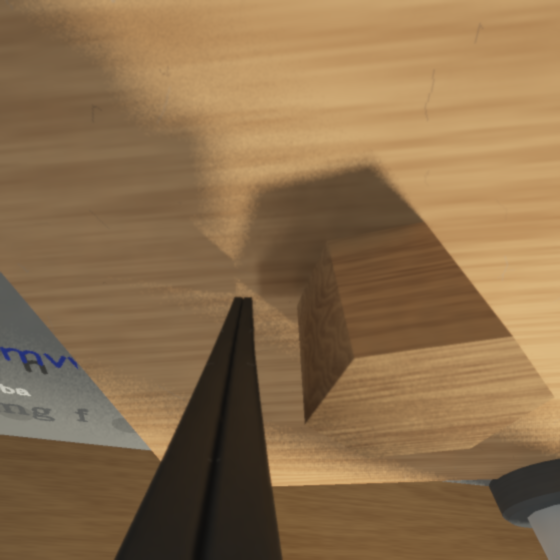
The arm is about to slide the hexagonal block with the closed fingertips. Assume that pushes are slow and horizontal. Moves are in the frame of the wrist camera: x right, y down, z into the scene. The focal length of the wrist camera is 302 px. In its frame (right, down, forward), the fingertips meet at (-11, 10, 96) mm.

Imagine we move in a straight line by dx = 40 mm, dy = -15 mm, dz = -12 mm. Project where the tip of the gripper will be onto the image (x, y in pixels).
(385, 260)

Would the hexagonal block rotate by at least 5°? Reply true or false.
true

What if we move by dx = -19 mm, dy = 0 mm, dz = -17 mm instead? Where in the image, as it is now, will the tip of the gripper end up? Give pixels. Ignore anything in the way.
(166, 317)

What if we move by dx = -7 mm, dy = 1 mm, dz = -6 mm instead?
(218, 316)

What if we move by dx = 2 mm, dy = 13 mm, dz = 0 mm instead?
(251, 352)

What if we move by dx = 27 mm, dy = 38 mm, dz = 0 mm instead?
(330, 431)

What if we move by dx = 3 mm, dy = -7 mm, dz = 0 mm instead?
(252, 288)

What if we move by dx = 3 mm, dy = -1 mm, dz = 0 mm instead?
(253, 306)
